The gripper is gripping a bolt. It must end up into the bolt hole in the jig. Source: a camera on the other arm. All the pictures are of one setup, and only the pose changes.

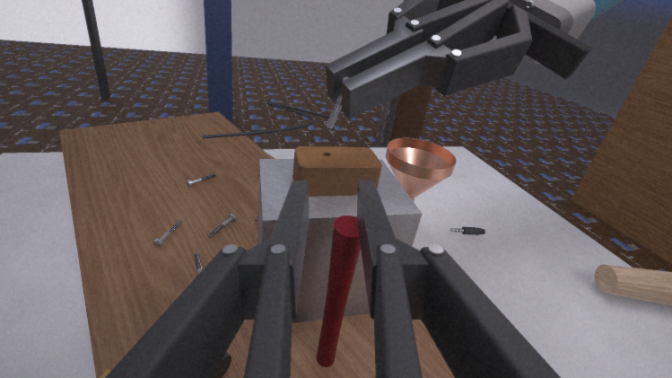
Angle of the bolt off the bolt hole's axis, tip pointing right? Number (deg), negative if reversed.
-14
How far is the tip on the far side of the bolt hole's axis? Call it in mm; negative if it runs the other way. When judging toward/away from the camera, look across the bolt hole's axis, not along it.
-9.1
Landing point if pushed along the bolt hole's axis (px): (324, 160)
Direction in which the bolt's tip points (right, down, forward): [-0.34, 0.71, 0.61]

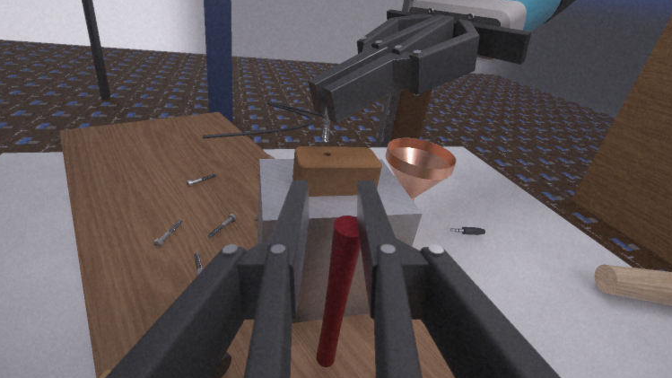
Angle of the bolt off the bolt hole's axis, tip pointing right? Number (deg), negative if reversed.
+1
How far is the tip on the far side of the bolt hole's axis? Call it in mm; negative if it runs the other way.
-1.7
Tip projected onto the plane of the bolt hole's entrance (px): (323, 154)
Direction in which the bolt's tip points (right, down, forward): [-0.11, 0.95, 0.28]

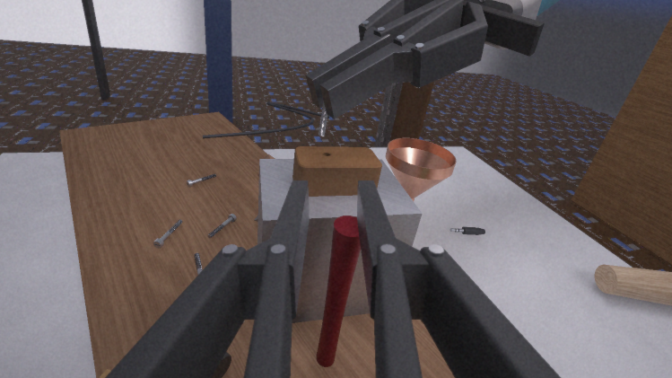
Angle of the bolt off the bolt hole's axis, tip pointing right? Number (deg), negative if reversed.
-1
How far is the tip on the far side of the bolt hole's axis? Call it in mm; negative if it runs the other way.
+0.2
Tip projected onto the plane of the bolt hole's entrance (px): (319, 152)
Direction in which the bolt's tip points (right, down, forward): [-0.15, 0.90, 0.42]

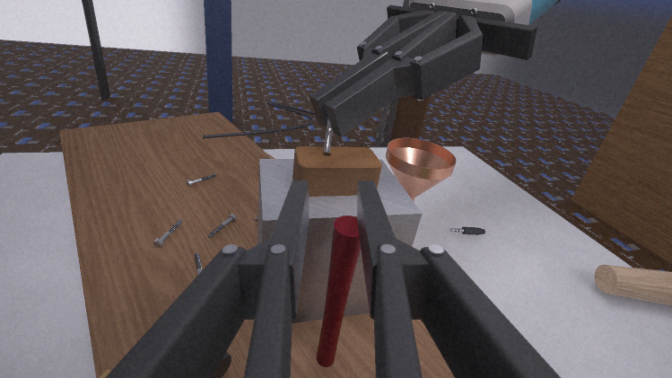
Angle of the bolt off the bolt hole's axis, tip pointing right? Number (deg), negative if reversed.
0
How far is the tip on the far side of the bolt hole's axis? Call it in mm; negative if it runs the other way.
0.0
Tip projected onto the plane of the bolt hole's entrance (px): (326, 153)
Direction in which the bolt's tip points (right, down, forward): [-0.12, 0.89, 0.44]

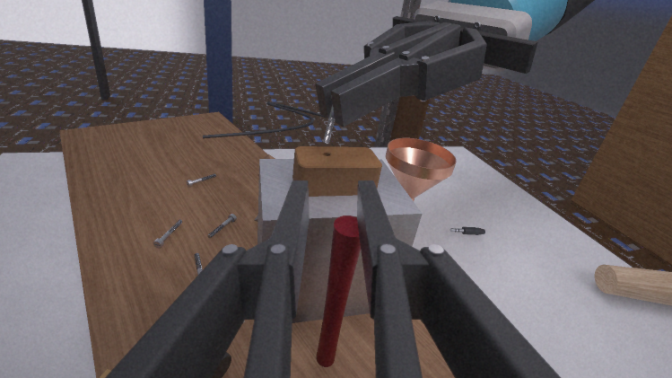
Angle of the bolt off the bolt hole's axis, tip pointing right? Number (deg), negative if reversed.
-6
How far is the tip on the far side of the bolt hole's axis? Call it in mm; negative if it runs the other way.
-0.4
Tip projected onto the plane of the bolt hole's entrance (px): (324, 153)
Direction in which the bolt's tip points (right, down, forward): [-0.23, 0.91, 0.35]

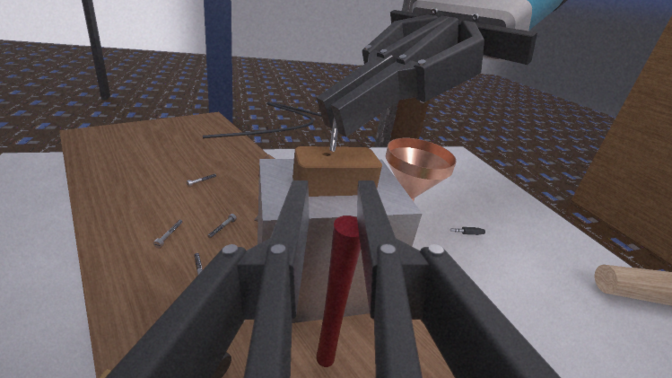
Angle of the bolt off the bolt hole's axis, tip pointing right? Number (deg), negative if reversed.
0
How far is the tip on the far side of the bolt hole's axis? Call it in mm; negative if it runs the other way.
+6.2
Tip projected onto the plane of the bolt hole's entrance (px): (332, 150)
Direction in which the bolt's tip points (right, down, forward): [-0.12, 0.87, 0.48]

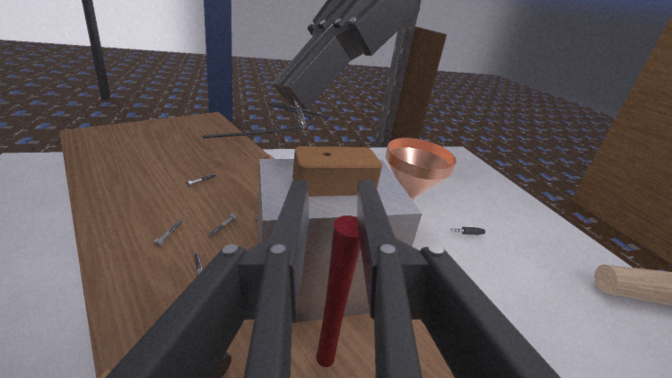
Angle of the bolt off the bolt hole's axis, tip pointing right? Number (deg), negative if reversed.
+18
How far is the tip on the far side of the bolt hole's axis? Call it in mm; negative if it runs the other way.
+29.5
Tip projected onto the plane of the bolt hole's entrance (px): (303, 133)
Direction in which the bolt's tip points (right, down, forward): [0.19, 0.87, 0.45]

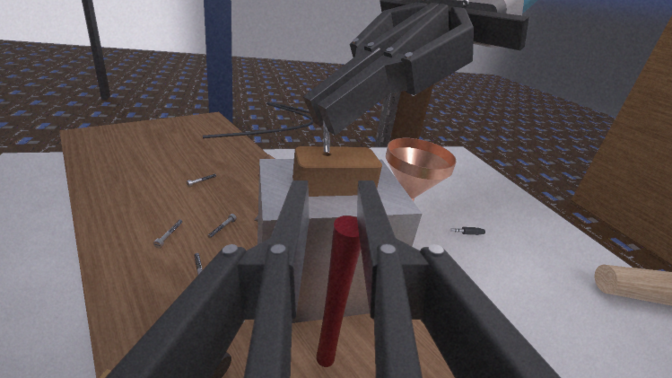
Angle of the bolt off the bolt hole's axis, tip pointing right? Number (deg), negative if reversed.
+8
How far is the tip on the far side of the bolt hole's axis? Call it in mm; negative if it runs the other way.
+1.2
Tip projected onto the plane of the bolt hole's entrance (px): (326, 152)
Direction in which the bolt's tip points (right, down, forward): [0.00, 0.92, 0.39]
